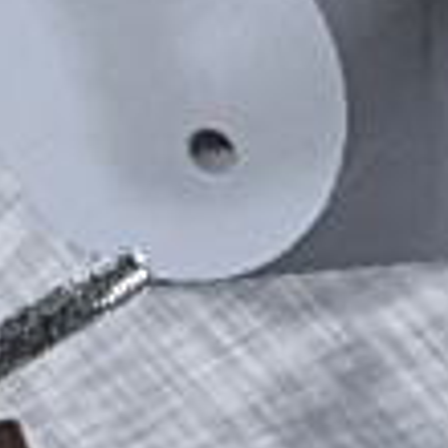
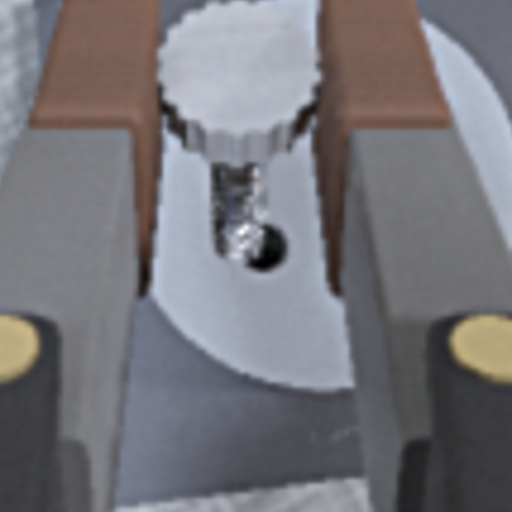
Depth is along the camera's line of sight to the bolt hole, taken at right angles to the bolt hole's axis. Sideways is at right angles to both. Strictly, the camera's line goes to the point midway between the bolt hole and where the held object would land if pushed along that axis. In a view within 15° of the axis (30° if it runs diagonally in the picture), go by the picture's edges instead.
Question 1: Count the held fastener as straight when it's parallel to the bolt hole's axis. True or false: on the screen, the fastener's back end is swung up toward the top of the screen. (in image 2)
True

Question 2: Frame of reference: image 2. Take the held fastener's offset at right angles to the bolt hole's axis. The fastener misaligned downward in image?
Yes

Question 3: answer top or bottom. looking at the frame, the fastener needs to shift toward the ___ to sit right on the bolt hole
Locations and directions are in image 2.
top

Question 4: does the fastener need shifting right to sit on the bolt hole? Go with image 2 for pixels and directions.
yes

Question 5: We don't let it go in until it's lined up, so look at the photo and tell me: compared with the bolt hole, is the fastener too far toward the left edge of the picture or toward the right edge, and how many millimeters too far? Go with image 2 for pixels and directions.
Toward the left edge, 3.0 mm
